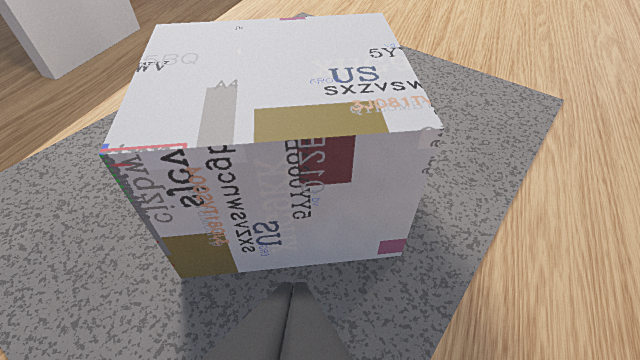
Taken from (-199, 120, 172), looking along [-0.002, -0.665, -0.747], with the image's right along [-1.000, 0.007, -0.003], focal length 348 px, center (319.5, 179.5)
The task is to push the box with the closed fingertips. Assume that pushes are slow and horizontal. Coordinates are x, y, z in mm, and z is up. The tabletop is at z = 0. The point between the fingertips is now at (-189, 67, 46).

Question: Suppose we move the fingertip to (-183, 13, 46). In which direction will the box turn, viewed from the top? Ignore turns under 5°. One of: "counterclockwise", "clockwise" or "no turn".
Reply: no turn

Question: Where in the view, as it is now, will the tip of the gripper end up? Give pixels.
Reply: (284, 189)

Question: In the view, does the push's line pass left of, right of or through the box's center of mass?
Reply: Through it

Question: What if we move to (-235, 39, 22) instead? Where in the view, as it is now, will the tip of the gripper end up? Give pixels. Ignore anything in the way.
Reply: (396, 263)

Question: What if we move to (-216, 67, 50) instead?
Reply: (367, 294)

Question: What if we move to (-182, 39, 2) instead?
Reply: (287, 282)

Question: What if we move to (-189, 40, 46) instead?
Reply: (296, 237)

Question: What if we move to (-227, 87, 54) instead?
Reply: (408, 349)

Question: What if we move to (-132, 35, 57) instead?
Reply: (154, 213)
